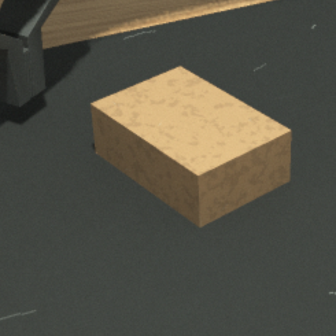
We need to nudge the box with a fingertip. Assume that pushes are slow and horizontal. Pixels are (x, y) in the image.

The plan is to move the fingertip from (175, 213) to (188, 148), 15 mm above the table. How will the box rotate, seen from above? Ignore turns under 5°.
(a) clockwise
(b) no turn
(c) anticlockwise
c
